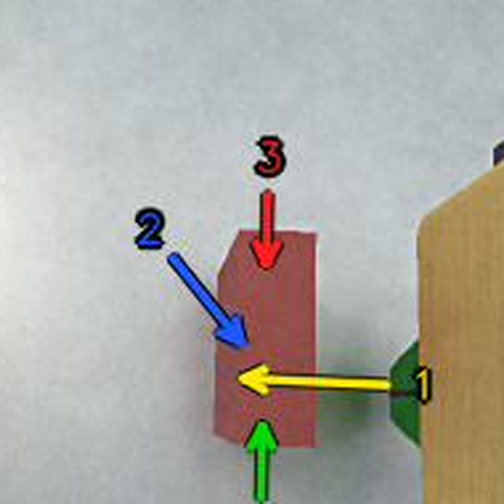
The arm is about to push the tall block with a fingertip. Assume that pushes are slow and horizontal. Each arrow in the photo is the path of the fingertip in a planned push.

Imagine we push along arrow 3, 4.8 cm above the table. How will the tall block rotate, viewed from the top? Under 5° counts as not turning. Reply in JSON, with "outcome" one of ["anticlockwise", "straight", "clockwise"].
{"outcome": "straight"}
